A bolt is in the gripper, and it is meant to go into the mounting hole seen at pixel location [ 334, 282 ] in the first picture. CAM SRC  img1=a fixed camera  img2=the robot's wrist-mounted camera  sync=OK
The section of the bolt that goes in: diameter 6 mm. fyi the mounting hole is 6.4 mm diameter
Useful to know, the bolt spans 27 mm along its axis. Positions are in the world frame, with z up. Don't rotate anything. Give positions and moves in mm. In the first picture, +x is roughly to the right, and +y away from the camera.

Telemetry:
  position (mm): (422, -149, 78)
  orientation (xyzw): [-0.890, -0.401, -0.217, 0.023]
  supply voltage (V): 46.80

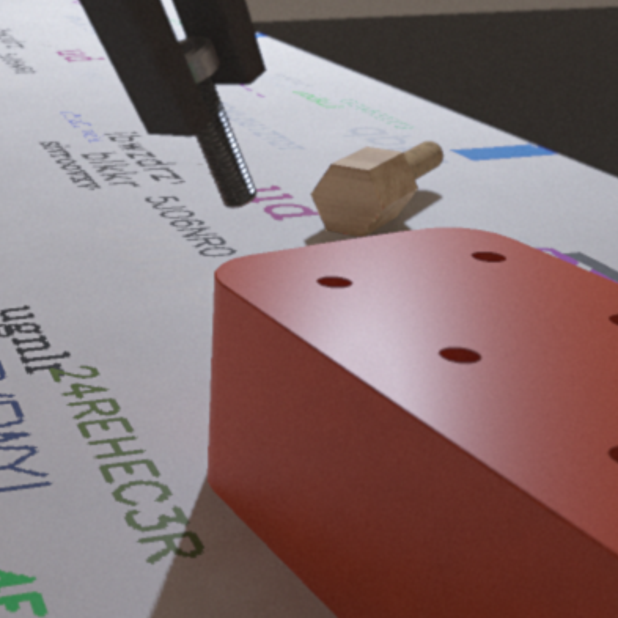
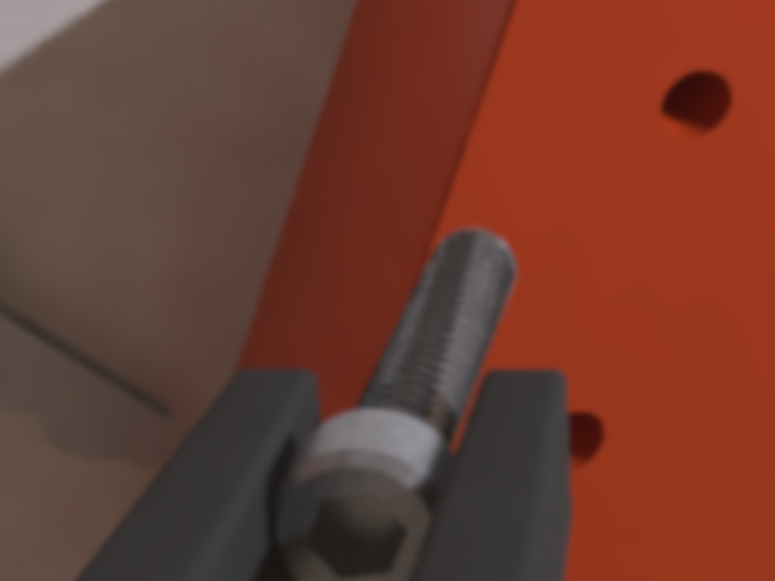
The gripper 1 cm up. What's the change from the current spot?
(0, 0, 10)
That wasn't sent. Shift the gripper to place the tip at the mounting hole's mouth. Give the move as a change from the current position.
(18, 15, -19)
